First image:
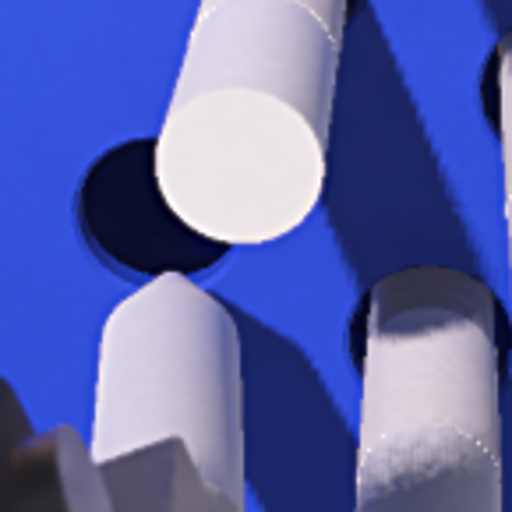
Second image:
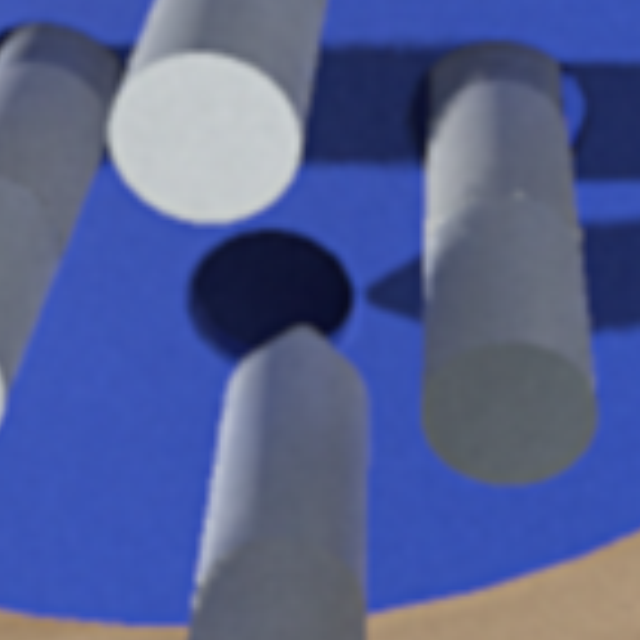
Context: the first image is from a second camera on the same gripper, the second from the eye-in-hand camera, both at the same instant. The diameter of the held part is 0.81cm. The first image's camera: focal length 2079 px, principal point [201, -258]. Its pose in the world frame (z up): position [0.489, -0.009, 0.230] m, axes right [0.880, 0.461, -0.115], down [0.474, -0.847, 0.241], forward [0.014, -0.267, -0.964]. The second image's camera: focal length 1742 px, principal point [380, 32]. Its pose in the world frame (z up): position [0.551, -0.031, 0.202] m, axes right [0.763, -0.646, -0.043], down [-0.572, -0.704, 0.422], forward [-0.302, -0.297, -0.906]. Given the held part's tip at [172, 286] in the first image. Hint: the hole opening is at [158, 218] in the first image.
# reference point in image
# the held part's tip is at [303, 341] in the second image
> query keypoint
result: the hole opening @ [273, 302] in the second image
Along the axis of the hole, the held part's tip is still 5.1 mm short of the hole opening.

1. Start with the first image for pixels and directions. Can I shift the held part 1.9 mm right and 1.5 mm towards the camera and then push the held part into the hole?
Not yet. That move goes the wrong way. Swing the held part's tail end 6° left, pivoting on its tip. Move the held part 1.9 mm left and 1.5 mm towards the camera. Then push it straight in.
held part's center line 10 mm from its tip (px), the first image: [169, 373]
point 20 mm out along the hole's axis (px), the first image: [109, 387]
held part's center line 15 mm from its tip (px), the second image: [291, 481]
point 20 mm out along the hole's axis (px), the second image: [236, 513]
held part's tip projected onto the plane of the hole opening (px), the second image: [309, 294]
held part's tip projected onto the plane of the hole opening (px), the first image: [182, 246]
